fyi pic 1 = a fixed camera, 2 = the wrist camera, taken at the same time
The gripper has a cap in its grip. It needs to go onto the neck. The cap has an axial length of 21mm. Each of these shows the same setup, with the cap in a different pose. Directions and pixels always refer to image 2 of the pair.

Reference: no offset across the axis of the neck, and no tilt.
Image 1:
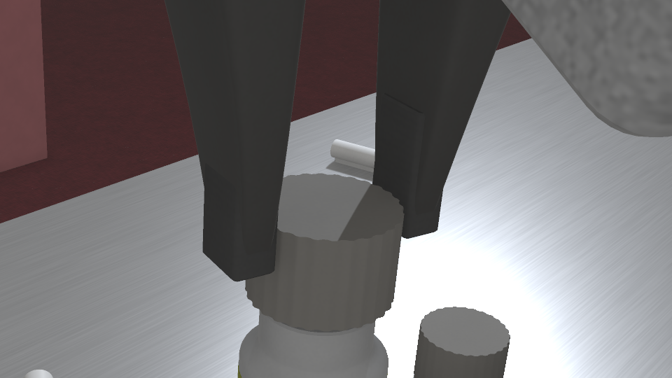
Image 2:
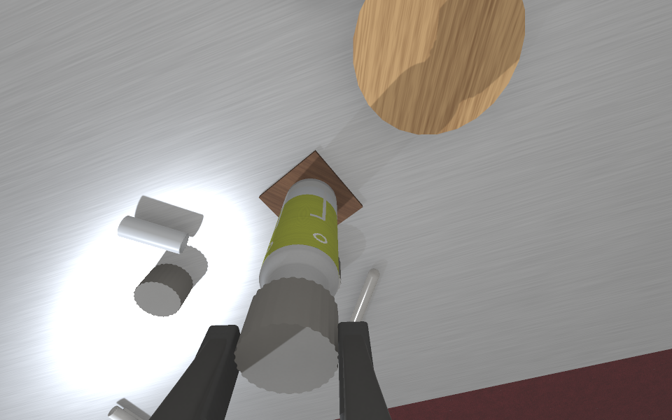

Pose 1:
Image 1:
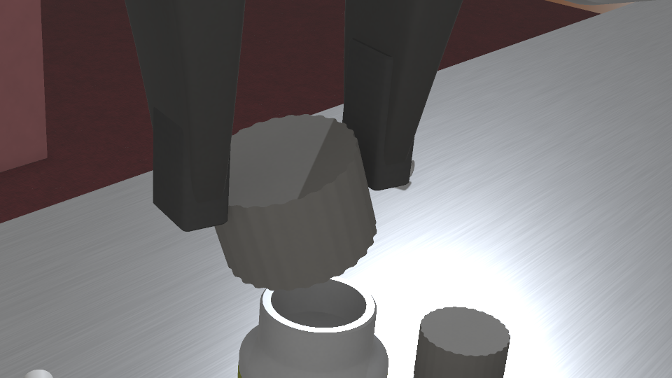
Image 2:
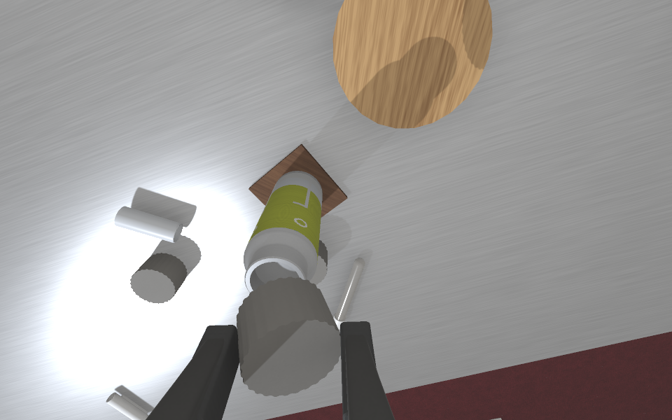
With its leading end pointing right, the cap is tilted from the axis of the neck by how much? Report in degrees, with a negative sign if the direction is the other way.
-19
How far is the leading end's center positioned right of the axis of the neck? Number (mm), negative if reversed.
5

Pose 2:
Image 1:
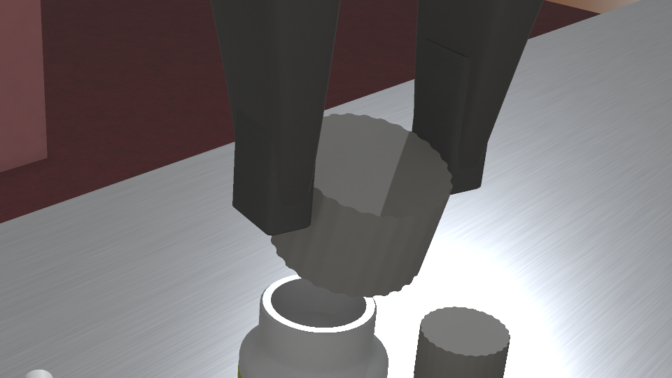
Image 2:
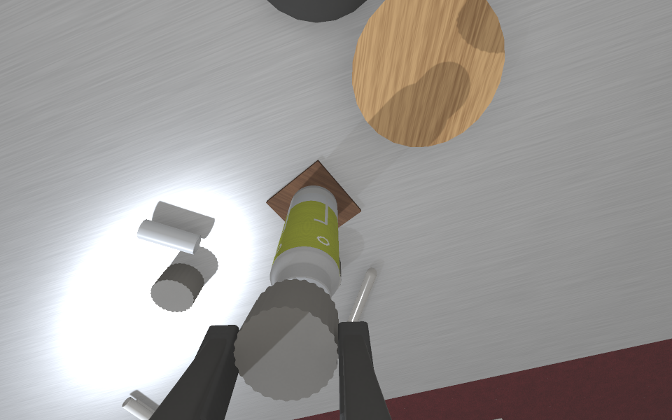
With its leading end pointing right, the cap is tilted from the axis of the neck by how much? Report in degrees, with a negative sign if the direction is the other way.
3
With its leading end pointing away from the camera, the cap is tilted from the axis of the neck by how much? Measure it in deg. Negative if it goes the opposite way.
16
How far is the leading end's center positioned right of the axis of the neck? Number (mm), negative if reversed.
-2
